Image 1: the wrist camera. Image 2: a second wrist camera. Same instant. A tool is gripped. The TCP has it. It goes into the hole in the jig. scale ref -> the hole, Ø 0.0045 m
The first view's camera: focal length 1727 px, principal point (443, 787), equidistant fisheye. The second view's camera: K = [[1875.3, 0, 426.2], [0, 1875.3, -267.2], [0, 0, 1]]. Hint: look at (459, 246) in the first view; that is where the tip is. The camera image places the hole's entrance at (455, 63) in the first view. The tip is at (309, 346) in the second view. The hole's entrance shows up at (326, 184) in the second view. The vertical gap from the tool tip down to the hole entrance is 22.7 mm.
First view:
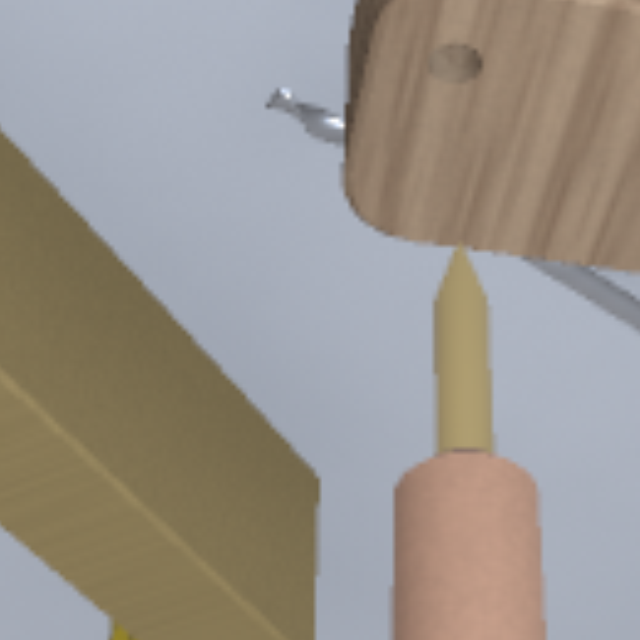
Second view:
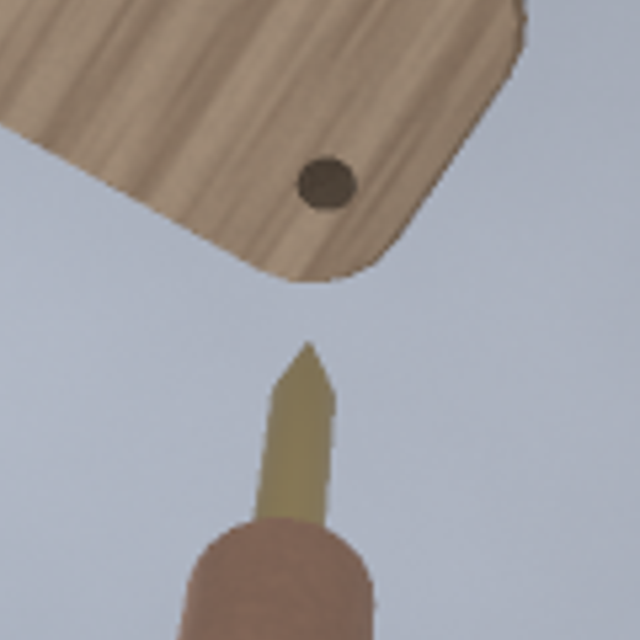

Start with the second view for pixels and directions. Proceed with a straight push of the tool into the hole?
Yes. It's lined up and straight, so push it straight in.
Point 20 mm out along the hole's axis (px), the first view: (459, 222)
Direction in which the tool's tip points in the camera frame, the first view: [-0.01, -0.88, 0.47]
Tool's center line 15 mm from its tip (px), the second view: (292, 491)
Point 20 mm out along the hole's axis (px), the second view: (311, 324)
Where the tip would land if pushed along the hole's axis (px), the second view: (327, 184)
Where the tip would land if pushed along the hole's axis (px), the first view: (454, 63)
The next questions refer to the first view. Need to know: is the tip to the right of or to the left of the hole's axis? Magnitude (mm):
0 mm
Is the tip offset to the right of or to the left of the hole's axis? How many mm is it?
0 mm
